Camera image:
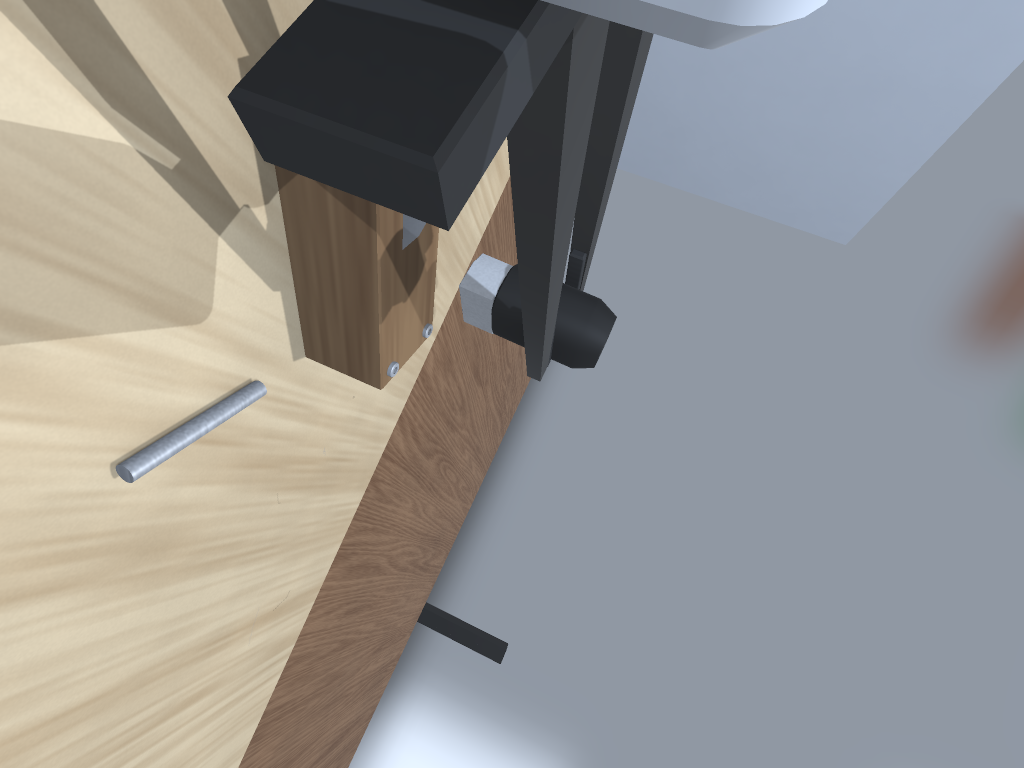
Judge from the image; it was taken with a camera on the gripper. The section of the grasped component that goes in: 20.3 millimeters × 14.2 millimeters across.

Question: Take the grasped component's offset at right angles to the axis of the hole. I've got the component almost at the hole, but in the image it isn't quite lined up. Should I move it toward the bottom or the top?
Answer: top
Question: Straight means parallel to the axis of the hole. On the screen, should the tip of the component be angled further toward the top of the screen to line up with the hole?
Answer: No
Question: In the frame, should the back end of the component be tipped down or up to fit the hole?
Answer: up
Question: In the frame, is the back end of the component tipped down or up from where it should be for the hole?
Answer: down
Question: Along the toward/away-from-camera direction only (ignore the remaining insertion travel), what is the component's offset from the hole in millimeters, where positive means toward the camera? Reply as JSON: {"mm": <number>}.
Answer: {"mm": -12}
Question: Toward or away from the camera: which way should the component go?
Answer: Toward the camera
